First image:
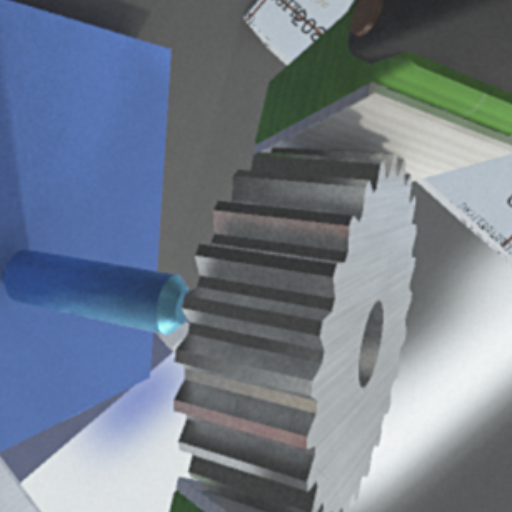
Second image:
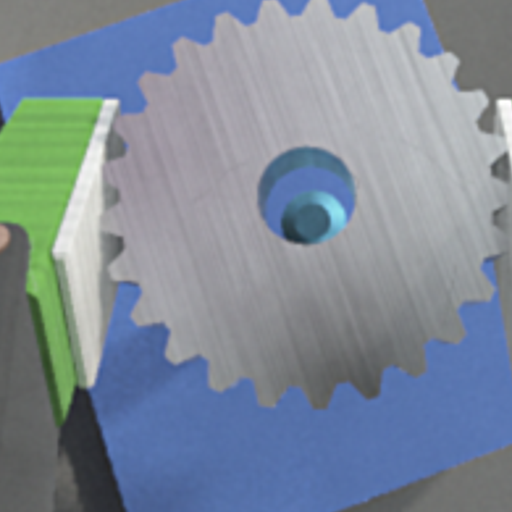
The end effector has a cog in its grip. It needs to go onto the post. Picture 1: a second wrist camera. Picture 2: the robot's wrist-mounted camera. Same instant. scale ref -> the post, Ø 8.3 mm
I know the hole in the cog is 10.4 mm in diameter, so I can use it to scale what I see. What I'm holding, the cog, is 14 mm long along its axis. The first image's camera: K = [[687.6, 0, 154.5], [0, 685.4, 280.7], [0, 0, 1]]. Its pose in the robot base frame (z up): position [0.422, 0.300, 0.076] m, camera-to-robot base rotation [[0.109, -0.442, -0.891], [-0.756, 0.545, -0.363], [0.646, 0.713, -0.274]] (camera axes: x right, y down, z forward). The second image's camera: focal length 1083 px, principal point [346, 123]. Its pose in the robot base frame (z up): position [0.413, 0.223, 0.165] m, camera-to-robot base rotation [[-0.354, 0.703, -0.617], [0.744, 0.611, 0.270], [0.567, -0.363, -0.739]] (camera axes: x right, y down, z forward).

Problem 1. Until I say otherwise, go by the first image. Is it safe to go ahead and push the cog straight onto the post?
Yes. It's lined up and straight, so guide it straight on.
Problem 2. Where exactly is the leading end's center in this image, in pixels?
[258, 321]
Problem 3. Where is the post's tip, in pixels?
[184, 307]
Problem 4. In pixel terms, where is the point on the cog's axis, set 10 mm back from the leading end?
[336, 337]
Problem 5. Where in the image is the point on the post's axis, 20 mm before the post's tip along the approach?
[330, 335]
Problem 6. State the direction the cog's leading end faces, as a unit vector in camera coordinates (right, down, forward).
[-0.85, -0.16, 0.50]
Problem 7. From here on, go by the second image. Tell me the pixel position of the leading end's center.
[310, 210]
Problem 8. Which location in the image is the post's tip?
[313, 221]
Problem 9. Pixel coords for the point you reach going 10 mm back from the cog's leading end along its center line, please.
[307, 200]
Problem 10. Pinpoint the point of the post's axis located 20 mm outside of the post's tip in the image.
[307, 200]
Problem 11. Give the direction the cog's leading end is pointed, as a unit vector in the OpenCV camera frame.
[-0.01, 0.20, 0.98]
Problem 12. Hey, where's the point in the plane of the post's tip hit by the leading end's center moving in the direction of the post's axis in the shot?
[313, 221]
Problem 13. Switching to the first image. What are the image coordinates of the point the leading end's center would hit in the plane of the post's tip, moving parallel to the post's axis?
[184, 307]
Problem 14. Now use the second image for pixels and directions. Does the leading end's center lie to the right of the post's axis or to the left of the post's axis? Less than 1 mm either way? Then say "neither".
neither
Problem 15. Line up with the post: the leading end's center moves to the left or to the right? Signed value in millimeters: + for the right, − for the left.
0.0
